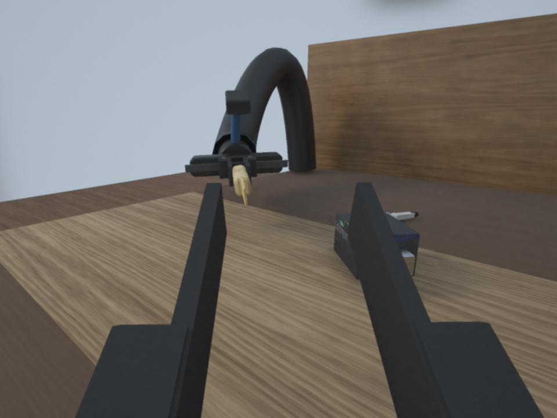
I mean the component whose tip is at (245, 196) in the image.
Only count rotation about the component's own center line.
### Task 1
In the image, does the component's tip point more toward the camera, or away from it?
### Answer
Toward
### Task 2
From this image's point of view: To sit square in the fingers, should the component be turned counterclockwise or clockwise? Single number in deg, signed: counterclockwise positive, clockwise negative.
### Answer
-6
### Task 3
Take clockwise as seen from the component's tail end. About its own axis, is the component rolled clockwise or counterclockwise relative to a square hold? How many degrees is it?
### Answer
Clockwise, 6 degrees
